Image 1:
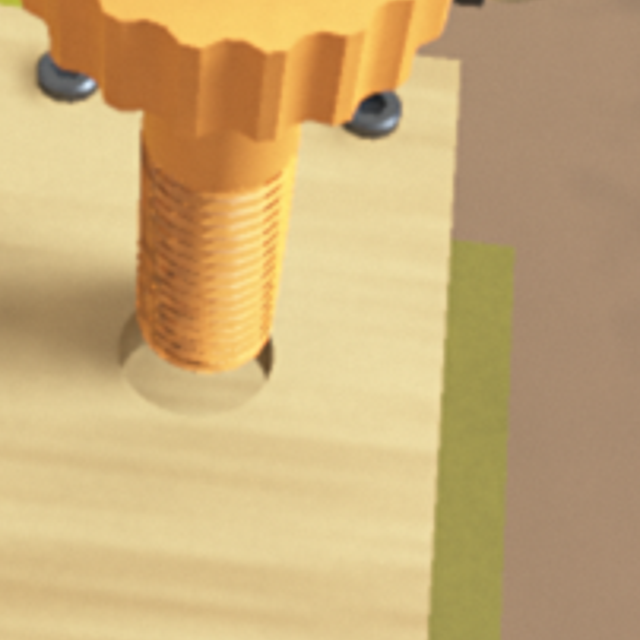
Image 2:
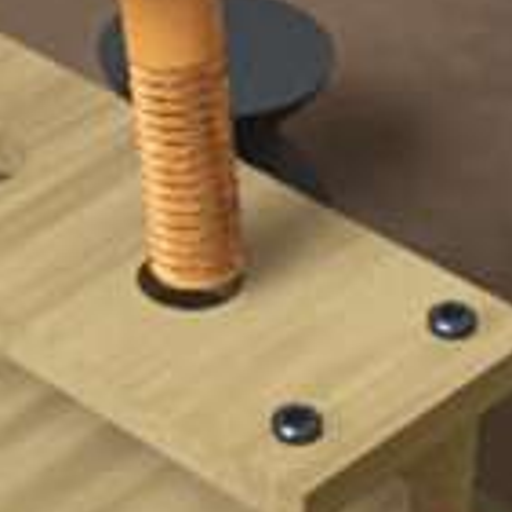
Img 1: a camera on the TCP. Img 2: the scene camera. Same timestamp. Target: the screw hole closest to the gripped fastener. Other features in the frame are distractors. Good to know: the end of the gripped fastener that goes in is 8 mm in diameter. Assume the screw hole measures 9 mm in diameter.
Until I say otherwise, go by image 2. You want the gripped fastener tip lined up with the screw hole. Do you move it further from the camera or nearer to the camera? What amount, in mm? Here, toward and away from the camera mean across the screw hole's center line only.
Further, 1.0 mm
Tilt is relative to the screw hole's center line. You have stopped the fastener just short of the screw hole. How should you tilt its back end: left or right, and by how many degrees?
Right, 6°
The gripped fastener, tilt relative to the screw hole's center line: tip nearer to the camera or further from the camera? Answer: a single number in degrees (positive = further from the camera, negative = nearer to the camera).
-6
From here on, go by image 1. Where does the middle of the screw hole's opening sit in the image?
(196, 351)
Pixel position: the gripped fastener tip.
(205, 314)
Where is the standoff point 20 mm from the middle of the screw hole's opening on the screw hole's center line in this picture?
(215, 122)
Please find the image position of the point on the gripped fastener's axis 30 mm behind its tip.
(230, 5)
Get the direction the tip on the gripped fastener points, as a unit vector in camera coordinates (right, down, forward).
[-0.07, 0.45, 0.89]
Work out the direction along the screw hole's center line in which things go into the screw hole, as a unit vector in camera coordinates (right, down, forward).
[-0.08, 0.57, 0.82]
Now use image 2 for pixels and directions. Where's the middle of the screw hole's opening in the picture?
(190, 278)
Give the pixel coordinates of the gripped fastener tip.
(199, 265)
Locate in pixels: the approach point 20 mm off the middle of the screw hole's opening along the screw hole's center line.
(193, 72)
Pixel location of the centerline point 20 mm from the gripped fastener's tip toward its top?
(175, 46)
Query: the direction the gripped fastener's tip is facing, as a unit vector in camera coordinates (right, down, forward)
[0.13, 0.91, 0.39]
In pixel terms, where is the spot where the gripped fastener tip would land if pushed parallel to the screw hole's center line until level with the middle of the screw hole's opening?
(199, 285)
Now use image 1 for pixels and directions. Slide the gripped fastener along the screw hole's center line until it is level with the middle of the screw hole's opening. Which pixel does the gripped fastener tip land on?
(203, 334)
